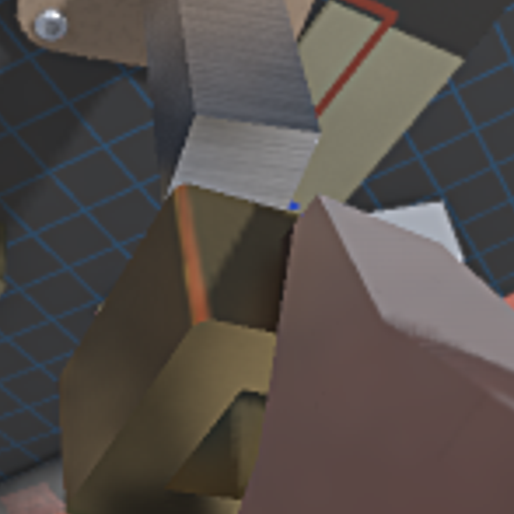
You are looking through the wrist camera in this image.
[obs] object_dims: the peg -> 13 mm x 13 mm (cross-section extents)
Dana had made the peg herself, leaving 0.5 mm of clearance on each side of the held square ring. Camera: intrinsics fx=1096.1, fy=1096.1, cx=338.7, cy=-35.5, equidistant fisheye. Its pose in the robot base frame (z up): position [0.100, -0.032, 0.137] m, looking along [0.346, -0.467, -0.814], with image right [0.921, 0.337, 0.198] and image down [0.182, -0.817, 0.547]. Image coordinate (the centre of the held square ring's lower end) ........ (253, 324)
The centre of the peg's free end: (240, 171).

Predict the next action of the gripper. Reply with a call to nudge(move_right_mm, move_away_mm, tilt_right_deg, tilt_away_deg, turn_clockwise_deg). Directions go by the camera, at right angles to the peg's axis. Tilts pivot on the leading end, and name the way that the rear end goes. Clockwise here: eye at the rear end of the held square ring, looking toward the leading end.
nudge(1.5, 1.3, -1, 2, -11)
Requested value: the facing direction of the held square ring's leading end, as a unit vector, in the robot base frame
[0.00, -0.04, -1.00]
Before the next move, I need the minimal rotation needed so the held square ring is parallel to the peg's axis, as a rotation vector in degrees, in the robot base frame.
[2, 0, 0]
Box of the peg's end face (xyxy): [162, 115, 321, 222]
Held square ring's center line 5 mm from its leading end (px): (262, 368)
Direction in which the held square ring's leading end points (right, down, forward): [-0.21, -0.51, 0.83]
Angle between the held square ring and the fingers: 11°
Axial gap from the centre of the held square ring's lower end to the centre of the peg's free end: 20.3 mm
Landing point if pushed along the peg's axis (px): (224, 164)
